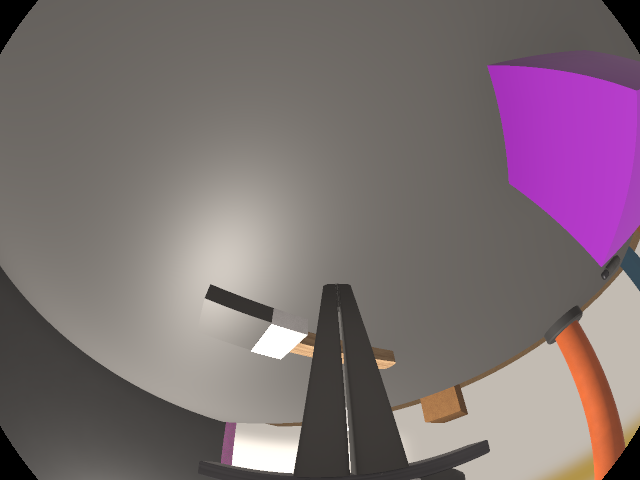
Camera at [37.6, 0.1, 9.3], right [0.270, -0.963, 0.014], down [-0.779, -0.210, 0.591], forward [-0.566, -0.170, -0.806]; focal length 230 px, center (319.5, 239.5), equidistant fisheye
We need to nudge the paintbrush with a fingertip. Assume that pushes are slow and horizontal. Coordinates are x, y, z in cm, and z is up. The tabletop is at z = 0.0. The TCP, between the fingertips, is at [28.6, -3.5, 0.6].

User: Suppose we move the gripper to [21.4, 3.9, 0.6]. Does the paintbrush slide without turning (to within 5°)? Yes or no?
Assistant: No
